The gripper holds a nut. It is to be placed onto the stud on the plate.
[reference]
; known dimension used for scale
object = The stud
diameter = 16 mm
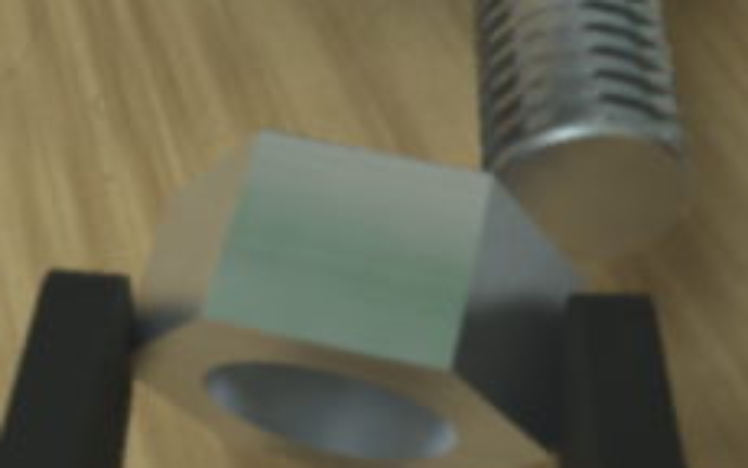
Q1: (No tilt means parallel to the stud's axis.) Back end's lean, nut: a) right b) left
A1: b

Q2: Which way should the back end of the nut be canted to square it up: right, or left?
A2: It should be canted right.

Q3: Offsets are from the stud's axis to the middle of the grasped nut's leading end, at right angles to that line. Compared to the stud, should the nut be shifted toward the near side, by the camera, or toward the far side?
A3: Toward the far side, 2.8 mm.

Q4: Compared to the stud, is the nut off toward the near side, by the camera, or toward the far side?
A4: Toward the near side, 2.8 mm.

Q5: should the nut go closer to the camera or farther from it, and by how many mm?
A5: farther from the camera, 2.8 mm

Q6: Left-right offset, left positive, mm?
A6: 15.3 mm

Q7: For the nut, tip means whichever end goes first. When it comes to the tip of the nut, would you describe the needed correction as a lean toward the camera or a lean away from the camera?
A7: Away

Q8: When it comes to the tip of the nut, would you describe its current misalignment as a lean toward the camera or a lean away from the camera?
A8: Toward

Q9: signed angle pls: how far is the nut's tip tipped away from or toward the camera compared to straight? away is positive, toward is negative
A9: -13°
